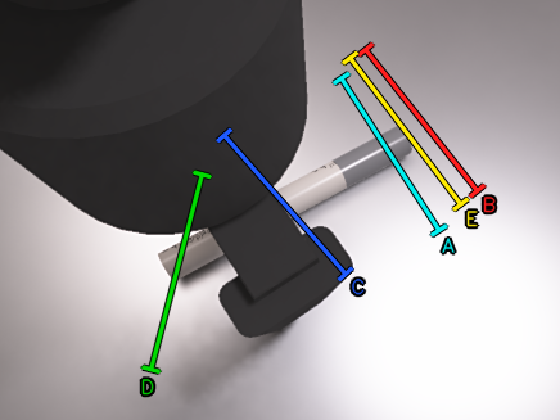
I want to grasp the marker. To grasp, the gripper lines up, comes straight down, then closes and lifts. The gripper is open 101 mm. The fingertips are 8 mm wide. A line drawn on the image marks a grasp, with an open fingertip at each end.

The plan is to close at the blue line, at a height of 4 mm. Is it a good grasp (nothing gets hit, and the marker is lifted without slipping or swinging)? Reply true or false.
true
